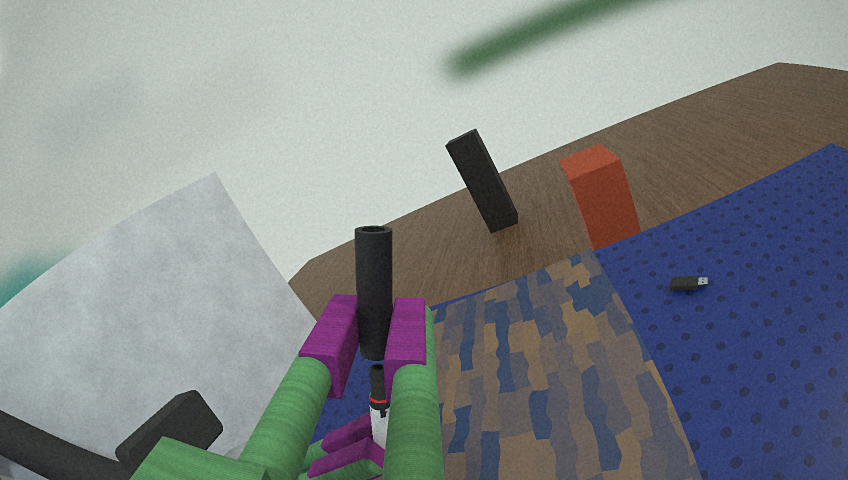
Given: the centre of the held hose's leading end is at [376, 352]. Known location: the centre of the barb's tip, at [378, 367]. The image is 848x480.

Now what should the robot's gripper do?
It's lined up and straight, so push it straight on.
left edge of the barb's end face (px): [370, 367]
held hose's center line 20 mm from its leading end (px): [374, 295]
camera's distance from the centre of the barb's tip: 11.4 cm
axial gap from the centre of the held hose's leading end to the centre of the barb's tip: 6.3 mm
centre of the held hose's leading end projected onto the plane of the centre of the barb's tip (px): [377, 367]
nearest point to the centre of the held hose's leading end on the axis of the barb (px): [377, 352]
